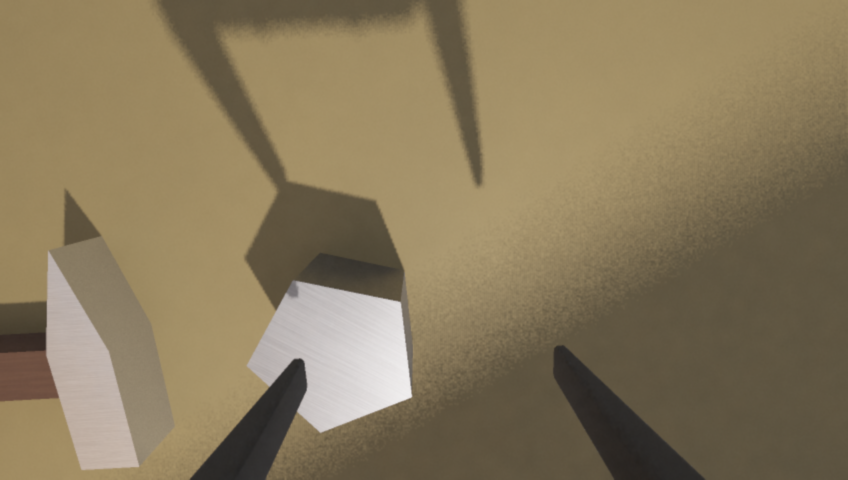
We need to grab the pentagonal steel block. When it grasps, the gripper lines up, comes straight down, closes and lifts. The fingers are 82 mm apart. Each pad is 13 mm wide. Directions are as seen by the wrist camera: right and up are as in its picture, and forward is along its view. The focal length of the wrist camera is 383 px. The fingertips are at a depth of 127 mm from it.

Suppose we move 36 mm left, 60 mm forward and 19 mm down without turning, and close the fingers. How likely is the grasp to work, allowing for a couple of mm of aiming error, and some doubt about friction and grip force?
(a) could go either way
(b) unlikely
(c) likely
a
